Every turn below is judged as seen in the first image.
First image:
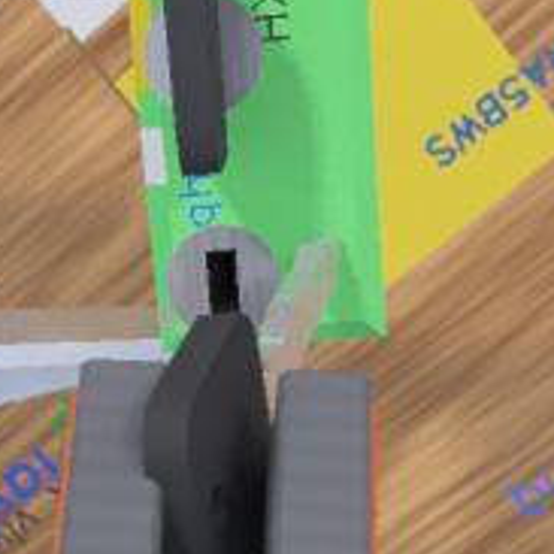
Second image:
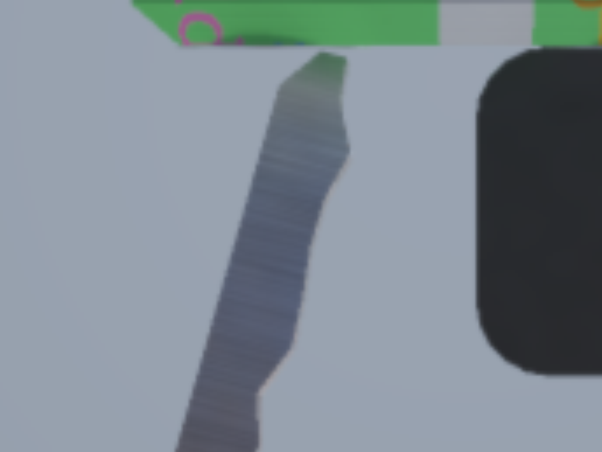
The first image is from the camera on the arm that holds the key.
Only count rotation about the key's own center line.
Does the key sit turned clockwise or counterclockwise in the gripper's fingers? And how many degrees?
12° counterclockwise
